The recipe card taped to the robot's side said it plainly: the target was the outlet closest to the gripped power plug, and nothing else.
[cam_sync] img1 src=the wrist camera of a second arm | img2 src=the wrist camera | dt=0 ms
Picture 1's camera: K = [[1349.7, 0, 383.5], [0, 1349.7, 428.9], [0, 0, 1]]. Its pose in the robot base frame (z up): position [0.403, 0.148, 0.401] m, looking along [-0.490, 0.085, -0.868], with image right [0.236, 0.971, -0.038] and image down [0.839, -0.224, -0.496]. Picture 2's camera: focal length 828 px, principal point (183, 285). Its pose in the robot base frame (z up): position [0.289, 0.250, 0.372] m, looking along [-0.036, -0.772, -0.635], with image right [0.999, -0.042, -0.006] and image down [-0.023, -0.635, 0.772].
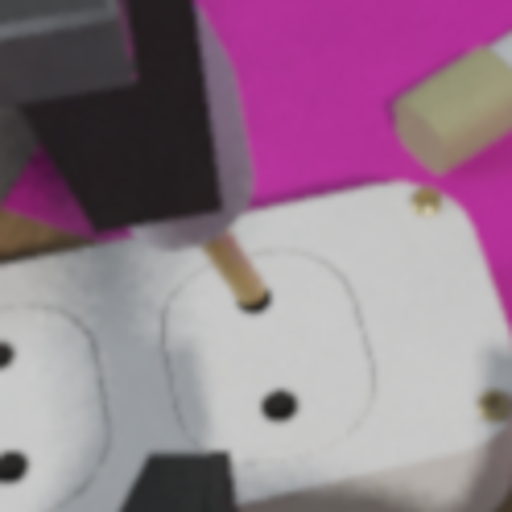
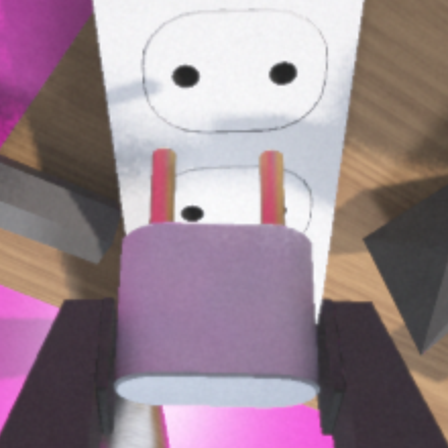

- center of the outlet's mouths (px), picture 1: (266, 351)
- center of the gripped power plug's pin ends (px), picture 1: (241, 234)
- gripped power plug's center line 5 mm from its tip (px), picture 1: (226, 211)
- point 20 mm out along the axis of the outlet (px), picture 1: (249, 268)
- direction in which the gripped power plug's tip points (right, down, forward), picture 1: [0.28, 0.45, 0.85]
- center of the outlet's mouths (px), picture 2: (234, 75)
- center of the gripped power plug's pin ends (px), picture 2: (217, 153)
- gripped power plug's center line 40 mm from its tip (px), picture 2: (216, 366)
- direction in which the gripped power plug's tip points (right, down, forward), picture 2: [0.02, -0.90, 0.43]
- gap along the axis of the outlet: 22.6 mm
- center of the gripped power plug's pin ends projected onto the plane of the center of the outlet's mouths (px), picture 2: (215, 76)
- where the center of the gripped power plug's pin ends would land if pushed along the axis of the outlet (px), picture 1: (261, 330)
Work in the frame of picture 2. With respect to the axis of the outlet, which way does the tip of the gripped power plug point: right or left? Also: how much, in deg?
right, 2°
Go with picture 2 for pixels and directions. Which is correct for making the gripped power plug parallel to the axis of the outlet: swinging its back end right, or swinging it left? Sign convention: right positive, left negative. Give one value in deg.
2
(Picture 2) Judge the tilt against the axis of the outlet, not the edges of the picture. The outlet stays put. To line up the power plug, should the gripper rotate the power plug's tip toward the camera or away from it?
Rotate the tip 14° away from the camera.
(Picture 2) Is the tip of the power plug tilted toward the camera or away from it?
toward
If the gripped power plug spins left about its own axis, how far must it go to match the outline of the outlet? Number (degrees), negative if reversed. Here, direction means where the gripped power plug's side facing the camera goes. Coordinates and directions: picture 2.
3
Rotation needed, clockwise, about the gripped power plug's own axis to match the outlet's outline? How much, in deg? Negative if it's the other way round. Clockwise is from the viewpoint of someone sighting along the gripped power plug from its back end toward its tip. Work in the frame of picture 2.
-3
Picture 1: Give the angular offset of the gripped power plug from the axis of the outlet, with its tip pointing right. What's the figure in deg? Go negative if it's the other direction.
14
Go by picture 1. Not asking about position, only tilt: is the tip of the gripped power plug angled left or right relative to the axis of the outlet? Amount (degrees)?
right, 14°
